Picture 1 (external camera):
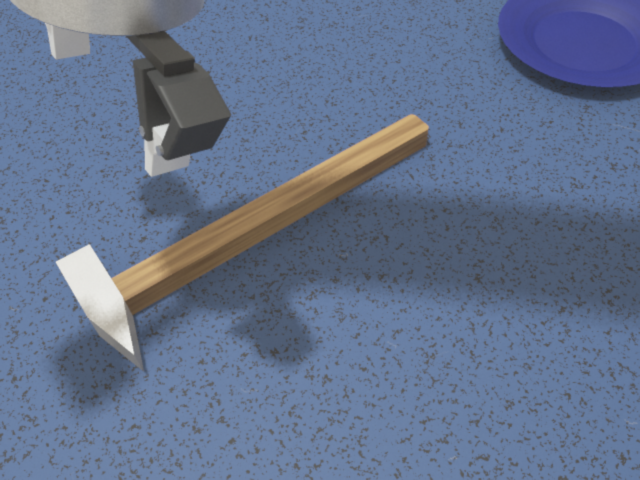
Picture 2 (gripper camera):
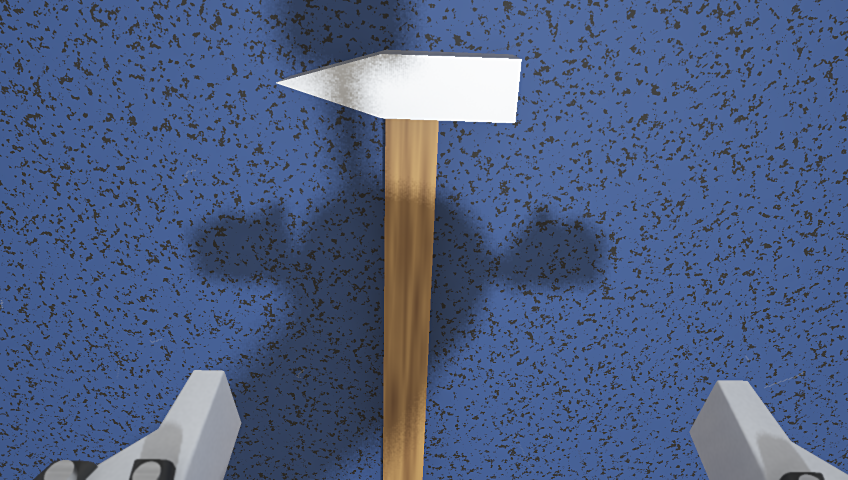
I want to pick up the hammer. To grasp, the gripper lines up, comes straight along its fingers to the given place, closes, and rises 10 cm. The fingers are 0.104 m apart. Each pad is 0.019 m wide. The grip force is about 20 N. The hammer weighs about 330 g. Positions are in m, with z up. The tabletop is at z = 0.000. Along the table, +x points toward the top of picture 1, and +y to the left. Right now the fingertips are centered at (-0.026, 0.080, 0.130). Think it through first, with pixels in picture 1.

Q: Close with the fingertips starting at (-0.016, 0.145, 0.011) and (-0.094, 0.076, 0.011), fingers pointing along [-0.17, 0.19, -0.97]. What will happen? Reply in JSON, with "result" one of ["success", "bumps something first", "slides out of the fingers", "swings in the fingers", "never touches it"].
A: Open fingertips: (74, 234) and (158, 335)
Their height above the table: 0.011 m
Way in: clear.
The fingers overlap it by 0.011 m from their tips.
Width at the pads: 0.060 m
Once gripped, the pads press on it about 10° from head-on.
Weight: about 330 g
Center of mass: (132, 284)
The pads can hold that.
Answer: {"result": "success"}
